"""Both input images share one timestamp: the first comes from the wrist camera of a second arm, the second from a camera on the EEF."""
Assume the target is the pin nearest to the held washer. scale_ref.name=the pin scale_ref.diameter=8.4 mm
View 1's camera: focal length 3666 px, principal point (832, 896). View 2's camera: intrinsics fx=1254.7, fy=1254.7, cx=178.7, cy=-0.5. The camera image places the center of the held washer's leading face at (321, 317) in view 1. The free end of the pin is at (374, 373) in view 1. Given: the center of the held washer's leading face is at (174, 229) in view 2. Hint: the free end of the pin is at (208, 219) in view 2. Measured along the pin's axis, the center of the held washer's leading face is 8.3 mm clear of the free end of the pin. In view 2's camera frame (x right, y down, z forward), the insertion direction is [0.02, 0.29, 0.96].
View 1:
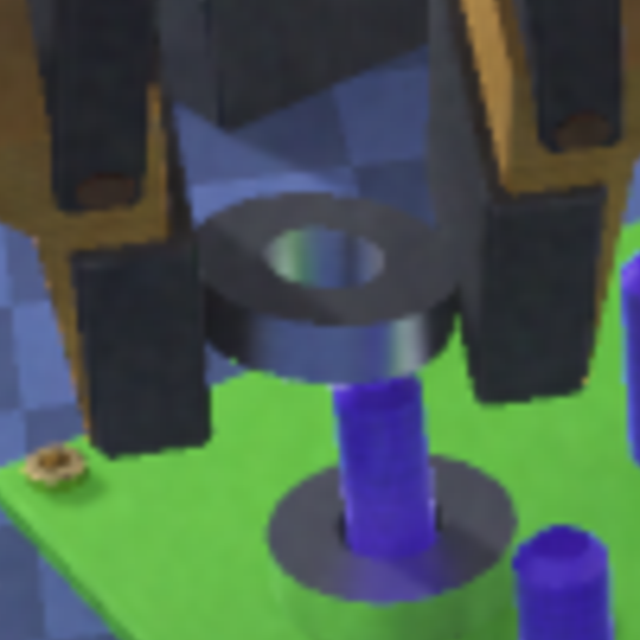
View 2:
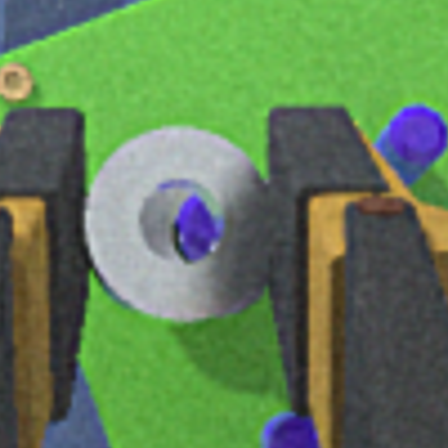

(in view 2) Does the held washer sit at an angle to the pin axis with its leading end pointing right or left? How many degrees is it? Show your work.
Leading end at (174, 229)
10 mm back along its center line: (186, 215)
If it were straight, that would be at (172, 219)
The difference has a component of 13.4 px right
At about 8.22 px/mm, that's 13.4 / 8.22 = 1.6 mm
Its back end leans asin(1.6 / 10) = 9° that way, so its leading end points left
=> 9 degrees left
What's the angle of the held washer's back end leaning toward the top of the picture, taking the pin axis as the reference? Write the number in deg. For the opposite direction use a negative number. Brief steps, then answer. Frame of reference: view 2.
Leading end at (174, 229)
10 mm back along its center line: (186, 215)
If it were straight, that would be at (172, 219)
The difference has a component of 3.4 px toward the top of the picture
At about 8.28 px/mm, that's 3.4 / 8.28 = 0.4 mm
Its back end leans asin(0.4 / 10) = 2° that way, so its leading end points toward the bottom of the picture
=> 2
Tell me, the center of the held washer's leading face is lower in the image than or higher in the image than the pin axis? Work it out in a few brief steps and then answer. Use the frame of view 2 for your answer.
Leading end at (174, 229), pin at (208, 219)
Gap along the axis ≈ 8.3 mm
Pushed straight on, it lands at (175, 236)
Its miss has a component of 16.5 px toward the bottom of the picture
Scale that way ≈ 7.44 px/mm
Offset = 16.5 / 7.44 = 2.2 mm
=> Lower
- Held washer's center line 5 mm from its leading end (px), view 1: (324, 268)
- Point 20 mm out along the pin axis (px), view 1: (353, 185)
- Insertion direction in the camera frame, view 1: [0.01, 0.73, 0.68]
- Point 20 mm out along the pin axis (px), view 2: (209, 198)
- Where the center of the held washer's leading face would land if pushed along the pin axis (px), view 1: (330, 393)
